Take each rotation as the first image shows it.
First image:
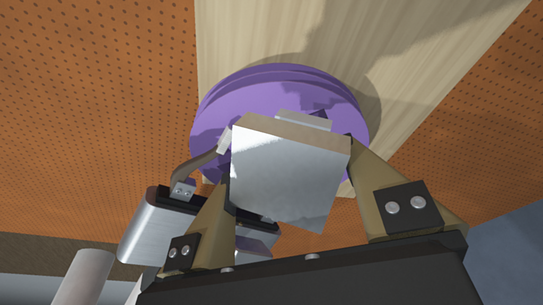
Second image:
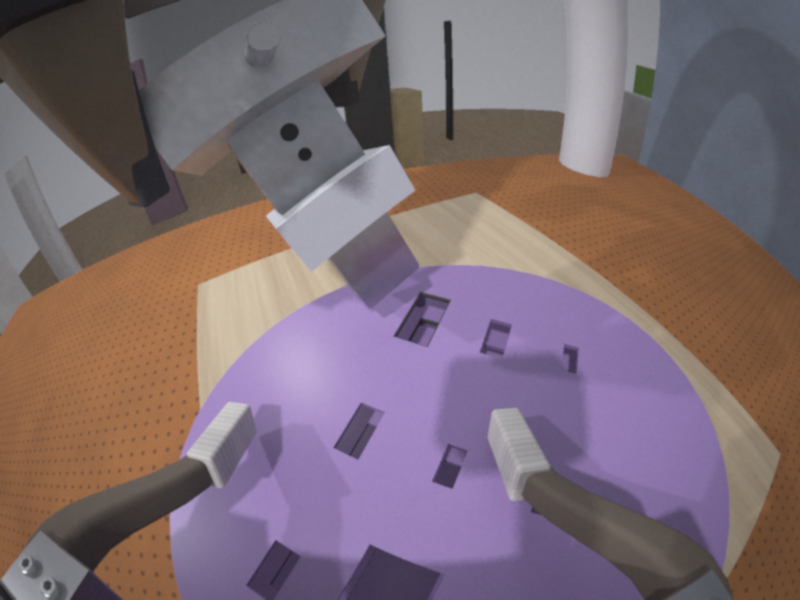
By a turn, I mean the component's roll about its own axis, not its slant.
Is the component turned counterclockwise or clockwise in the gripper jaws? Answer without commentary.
clockwise
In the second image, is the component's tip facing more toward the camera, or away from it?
away
